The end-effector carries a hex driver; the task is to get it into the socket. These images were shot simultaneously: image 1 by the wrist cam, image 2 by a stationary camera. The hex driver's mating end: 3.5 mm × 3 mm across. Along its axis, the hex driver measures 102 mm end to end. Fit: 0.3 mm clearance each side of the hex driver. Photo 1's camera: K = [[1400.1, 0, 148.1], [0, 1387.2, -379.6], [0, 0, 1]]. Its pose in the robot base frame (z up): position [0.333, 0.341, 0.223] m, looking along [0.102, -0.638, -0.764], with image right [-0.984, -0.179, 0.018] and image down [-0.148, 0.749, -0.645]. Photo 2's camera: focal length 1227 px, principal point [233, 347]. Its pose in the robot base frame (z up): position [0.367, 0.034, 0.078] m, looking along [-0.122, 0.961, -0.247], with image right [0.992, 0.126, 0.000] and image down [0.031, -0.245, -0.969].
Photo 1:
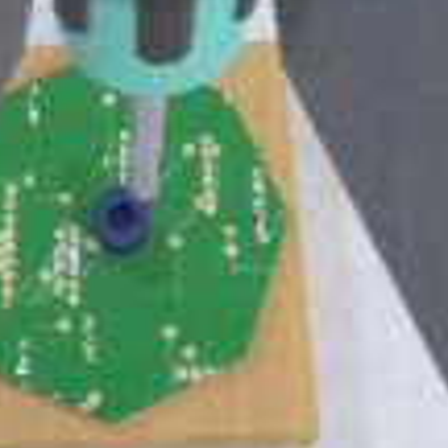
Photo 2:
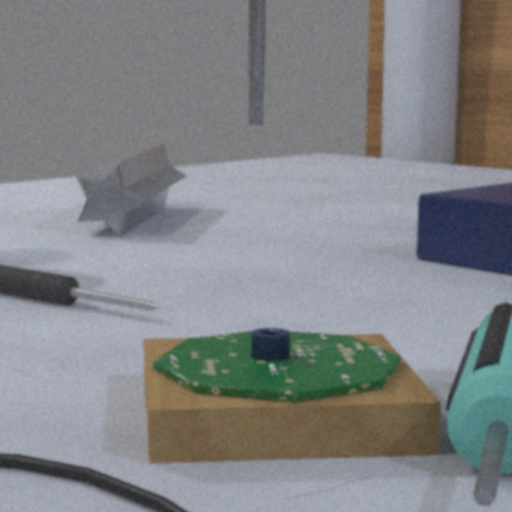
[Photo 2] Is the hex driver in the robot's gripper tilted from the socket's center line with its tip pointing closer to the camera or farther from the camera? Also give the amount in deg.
Farther, 7.9°
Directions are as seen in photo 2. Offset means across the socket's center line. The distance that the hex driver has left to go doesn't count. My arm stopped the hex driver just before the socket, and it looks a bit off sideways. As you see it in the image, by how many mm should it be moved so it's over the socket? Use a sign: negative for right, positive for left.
-3.3 mm
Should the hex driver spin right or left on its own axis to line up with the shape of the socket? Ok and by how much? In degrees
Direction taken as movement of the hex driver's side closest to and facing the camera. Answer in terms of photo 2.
Hard to tell from this view: probably between 19.0° left and 19.0° right. A closer look or another angle would help.
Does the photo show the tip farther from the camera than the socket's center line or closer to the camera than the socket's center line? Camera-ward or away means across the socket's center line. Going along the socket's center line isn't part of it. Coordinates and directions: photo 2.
Farther
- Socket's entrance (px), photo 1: [120, 215]
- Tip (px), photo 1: [143, 187]
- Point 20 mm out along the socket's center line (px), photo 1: [121, 166]
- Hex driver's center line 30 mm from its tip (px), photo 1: [149, 46]
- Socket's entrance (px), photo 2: [270, 332]
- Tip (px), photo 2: [255, 124]
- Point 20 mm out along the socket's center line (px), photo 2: [271, 236]
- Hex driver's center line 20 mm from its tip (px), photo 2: [257, 25]
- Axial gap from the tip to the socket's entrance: 41.9 mm
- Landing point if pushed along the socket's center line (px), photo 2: [255, 321]
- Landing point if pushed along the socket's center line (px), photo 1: [138, 289]
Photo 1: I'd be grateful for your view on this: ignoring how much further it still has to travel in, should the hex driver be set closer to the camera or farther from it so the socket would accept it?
farther
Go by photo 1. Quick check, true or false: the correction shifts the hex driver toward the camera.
False
